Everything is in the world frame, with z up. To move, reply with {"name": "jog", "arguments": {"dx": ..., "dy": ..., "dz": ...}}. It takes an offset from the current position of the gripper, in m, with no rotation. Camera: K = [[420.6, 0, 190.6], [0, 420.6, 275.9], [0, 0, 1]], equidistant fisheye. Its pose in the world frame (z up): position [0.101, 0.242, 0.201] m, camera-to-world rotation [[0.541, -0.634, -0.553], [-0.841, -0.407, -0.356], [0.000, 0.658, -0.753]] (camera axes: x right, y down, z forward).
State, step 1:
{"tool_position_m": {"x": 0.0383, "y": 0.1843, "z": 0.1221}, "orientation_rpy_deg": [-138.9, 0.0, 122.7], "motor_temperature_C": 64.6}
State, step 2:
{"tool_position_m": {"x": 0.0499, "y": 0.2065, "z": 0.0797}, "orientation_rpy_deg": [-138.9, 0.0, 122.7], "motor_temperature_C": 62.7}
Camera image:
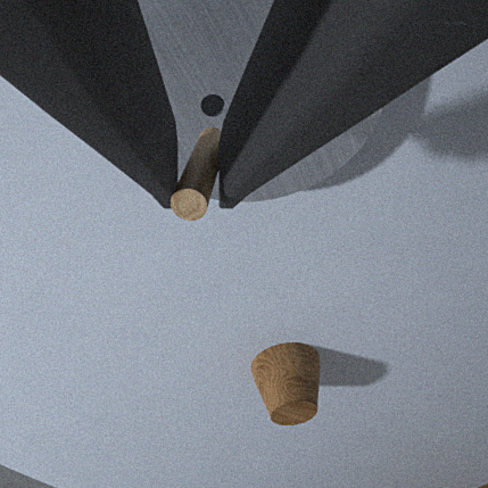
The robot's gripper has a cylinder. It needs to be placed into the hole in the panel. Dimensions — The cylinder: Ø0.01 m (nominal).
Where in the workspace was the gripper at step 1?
{"x": 0.0383, "y": 0.1843, "z": 0.1221}
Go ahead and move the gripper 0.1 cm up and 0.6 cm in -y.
{"name": "jog", "arguments": {"dx": 0.0000, "dy": -0.0060, "dz": 0.0010}}
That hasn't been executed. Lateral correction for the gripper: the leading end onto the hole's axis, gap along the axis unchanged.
{"name": "jog", "arguments": {"dx": 0.0014, "dy": -0.0012, "dz": 0.0000}}
